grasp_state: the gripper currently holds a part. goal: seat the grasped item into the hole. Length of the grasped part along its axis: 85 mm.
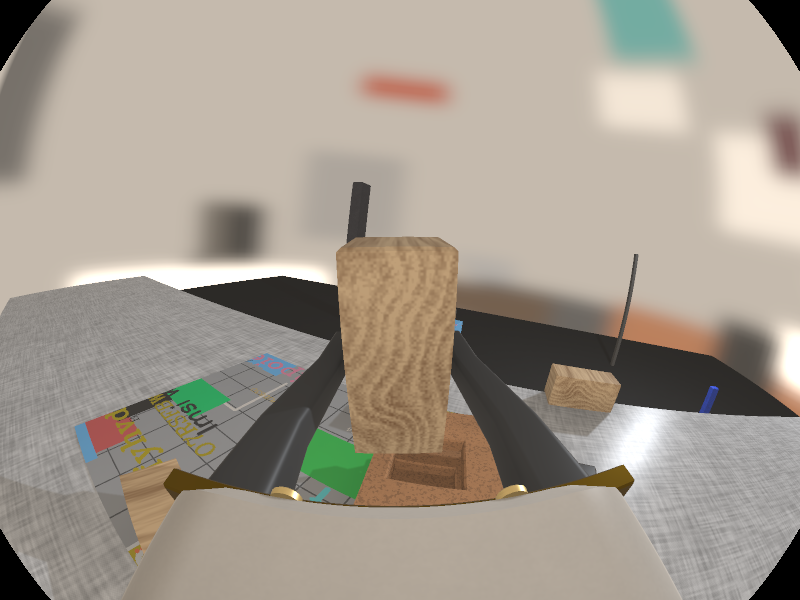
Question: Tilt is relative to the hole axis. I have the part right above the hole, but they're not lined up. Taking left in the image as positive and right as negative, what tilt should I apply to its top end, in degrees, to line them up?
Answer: -5.4°

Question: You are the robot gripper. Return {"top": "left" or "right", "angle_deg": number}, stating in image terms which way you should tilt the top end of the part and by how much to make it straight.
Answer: {"top": "right", "angle_deg": 5.4}

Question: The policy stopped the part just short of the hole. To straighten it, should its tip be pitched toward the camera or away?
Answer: Its tip should be pitched toward the camera.

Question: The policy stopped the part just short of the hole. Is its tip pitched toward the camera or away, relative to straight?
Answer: Its tip is pitched away from the camera.

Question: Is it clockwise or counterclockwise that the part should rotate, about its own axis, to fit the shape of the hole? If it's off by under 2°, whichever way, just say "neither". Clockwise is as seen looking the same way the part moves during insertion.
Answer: Clockwise

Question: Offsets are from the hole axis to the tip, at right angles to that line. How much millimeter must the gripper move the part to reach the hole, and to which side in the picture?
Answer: 18 mm to the right

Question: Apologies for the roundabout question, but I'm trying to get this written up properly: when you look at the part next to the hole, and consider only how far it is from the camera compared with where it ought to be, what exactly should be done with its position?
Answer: Move it farther from the camera
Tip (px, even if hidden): [398, 427]
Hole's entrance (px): [429, 458]
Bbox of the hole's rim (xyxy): [386, 432, 464, 488]
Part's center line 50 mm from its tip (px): [397, 332]
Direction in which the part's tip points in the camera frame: [0.00, 0.95, 0.30]

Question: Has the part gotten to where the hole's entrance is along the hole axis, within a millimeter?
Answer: No
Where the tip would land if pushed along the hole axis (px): [394, 457]
